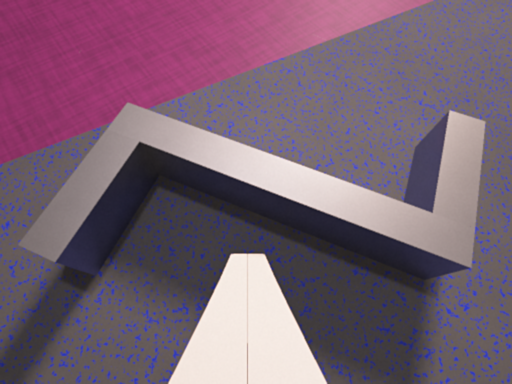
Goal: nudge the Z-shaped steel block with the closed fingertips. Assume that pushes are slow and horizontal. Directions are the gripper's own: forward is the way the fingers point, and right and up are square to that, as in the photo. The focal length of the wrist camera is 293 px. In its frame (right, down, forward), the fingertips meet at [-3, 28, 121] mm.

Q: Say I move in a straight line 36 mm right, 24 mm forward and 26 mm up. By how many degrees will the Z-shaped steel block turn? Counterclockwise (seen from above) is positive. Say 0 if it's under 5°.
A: 11
